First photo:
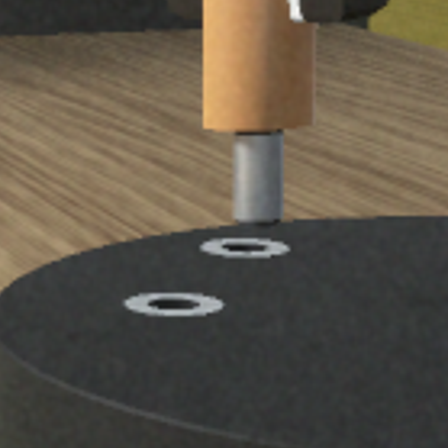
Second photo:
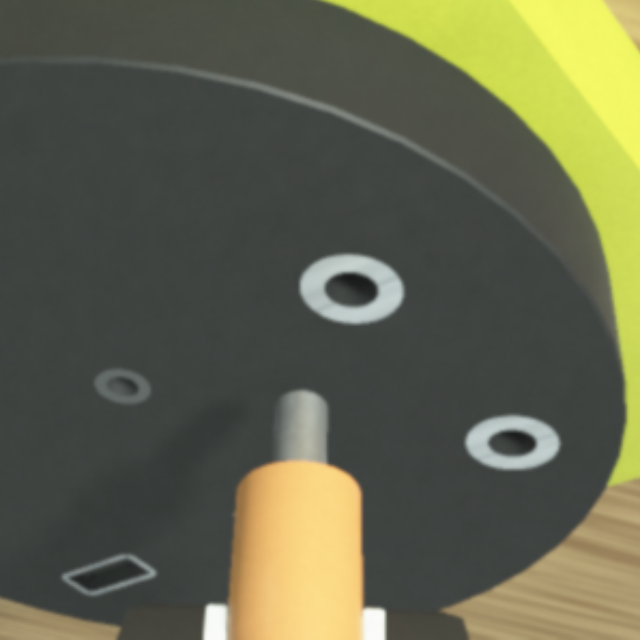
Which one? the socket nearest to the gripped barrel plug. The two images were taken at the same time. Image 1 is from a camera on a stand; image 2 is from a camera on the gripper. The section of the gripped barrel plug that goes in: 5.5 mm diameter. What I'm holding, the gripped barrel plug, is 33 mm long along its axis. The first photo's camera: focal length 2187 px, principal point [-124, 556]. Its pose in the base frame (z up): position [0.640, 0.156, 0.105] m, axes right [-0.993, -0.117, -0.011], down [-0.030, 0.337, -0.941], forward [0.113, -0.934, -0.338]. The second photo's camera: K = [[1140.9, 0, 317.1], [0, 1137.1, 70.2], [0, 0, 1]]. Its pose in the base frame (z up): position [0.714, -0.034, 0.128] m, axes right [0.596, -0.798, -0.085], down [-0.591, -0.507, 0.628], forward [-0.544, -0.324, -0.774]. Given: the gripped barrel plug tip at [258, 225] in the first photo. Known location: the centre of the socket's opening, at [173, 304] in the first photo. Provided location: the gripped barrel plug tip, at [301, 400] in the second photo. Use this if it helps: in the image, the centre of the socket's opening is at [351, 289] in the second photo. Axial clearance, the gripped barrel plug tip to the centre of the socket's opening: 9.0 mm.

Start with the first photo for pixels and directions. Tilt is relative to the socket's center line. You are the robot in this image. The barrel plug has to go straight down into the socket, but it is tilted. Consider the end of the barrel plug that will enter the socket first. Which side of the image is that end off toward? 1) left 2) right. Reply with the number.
2

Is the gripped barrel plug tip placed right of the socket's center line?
Yes

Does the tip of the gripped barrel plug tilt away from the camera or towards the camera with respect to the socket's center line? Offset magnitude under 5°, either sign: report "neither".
neither
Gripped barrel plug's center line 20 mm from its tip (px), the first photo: [259, 41]
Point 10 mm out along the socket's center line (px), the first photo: [177, 216]
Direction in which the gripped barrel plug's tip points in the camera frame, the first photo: [0.04, 0.96, 0.28]
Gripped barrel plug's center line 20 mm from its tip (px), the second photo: [296, 584]
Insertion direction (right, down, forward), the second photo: [0.08, -0.63, 0.77]
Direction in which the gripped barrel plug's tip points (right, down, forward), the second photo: [0.01, -0.63, 0.77]
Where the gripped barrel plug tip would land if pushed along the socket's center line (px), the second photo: [309, 332]
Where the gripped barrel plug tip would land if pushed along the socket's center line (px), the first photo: [254, 303]

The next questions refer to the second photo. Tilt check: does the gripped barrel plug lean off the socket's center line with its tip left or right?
Left

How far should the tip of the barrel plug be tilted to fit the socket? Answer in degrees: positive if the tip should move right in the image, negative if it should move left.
+4°
